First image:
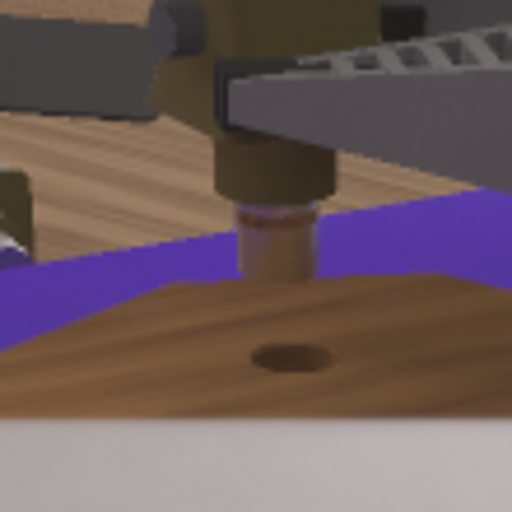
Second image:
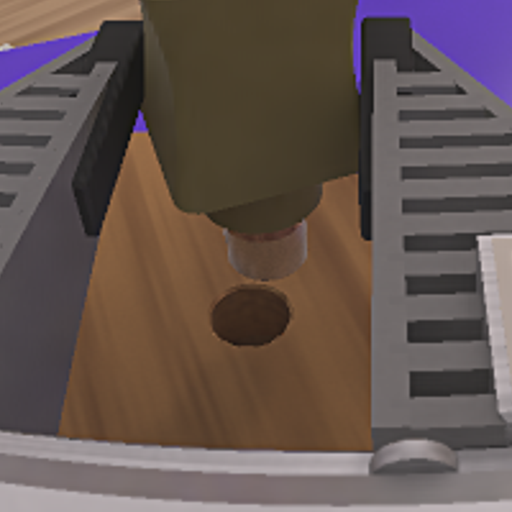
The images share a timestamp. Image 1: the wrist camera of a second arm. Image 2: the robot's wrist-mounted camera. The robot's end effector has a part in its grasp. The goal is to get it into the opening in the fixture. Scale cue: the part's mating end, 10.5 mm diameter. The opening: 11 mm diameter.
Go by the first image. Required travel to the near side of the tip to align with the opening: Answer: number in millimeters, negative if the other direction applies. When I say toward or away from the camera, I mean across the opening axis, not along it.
3.2
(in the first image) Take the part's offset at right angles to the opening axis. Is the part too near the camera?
No
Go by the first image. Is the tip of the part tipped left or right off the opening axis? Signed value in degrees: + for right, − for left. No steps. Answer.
1
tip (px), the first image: (278, 271)
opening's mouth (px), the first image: (295, 356)
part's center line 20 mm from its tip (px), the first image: (274, 120)
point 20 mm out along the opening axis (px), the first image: (293, 209)
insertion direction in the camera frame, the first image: [-0.04, 0.88, 0.46]
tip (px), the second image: (268, 254)
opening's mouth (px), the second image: (249, 314)
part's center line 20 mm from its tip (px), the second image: (253, 135)
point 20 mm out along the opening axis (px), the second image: (232, 210)
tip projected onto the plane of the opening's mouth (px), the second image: (275, 306)
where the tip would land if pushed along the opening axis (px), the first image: (279, 347)
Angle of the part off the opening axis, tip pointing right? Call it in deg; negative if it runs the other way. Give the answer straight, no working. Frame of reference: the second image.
0
